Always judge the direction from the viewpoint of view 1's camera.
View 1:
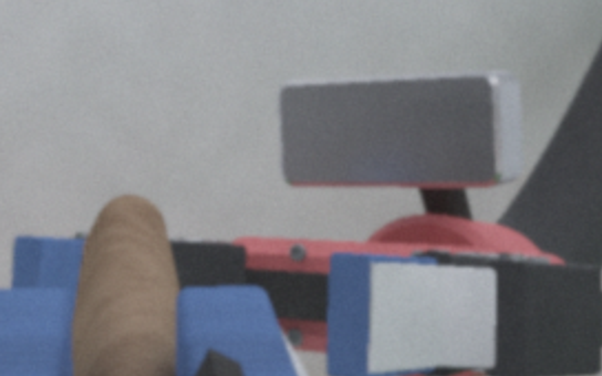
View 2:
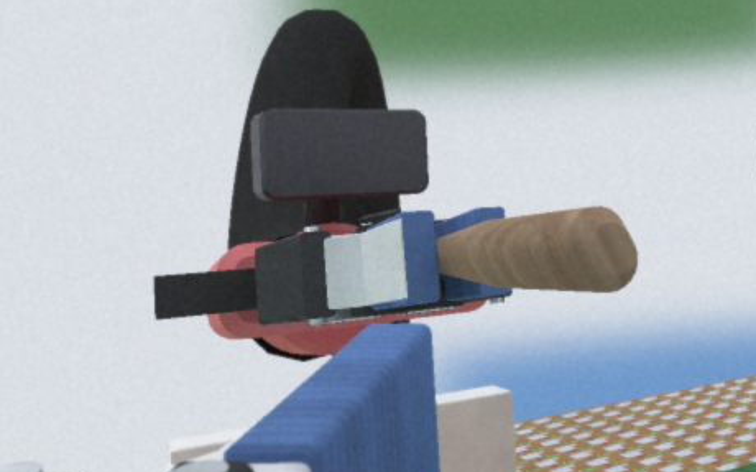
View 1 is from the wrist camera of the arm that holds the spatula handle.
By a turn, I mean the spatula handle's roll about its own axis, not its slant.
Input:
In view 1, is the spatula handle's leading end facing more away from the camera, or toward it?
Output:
away

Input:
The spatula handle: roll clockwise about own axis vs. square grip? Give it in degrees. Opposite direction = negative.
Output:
27

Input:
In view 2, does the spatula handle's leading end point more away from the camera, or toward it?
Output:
toward
